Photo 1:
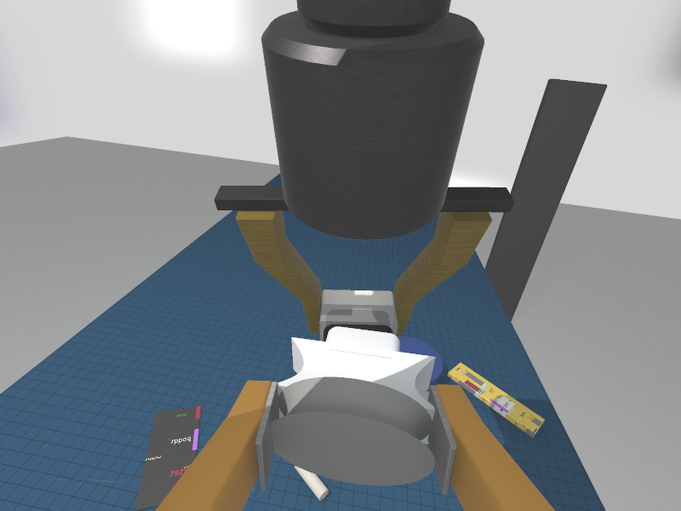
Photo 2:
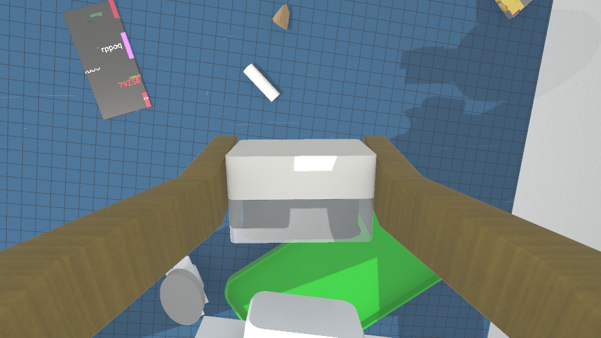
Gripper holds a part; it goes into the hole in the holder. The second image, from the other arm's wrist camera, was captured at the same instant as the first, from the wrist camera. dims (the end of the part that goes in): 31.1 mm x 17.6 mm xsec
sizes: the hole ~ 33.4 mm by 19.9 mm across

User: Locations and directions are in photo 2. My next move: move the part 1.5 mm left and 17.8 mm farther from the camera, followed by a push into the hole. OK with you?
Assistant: Not yet. Swing the part's back end 9° right and 4° farther from the camera, pivoting on its tip. Then make that move, and push it straight in.
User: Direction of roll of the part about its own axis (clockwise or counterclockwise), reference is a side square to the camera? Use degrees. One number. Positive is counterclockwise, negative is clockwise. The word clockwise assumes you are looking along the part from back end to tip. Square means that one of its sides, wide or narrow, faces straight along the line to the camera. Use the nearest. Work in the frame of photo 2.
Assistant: -8
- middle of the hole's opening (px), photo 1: (357, 339)
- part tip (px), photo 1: (363, 344)
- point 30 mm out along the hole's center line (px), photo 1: (359, 391)
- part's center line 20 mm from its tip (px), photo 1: (357, 380)
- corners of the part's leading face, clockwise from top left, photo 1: (330, 325), (399, 334), (394, 362), (330, 352)
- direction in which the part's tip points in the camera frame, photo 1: [0.16, -0.50, 0.85]
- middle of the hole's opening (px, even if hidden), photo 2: (300, 223)
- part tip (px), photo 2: (306, 313)
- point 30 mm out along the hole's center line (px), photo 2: (300, 306)
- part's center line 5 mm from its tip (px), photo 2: (303, 329)
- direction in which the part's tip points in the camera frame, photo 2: [0.15, -0.97, -0.18]
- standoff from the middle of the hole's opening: 18.4 mm
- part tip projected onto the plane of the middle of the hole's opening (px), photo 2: (306, 251)
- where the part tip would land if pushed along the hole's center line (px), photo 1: (361, 314)
